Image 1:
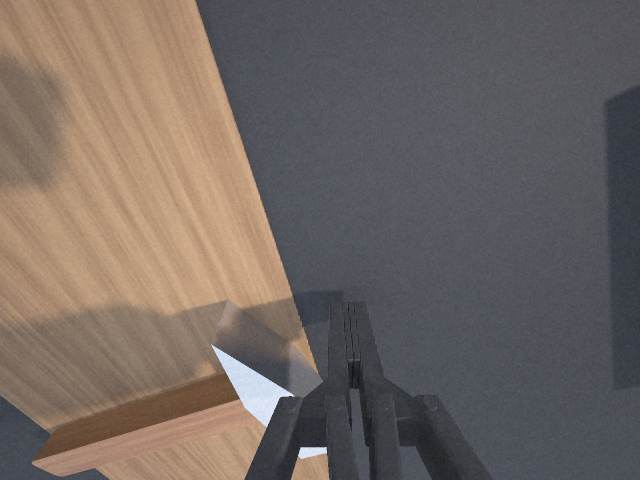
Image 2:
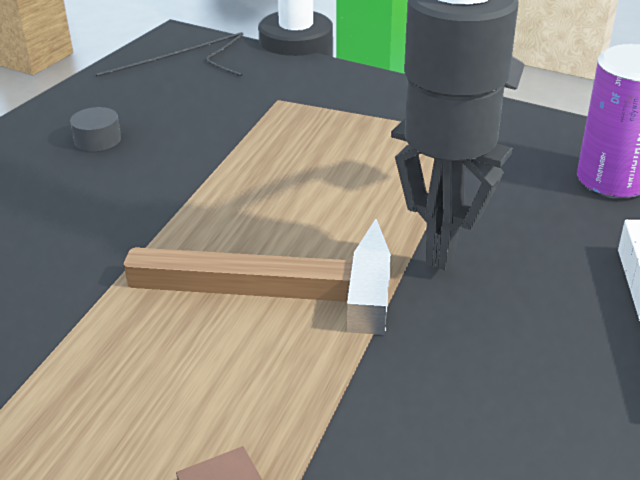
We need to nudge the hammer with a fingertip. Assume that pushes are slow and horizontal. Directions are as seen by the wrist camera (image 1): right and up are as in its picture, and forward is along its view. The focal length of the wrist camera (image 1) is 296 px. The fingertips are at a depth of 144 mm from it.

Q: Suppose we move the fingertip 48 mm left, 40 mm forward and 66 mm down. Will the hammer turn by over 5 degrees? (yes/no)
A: no
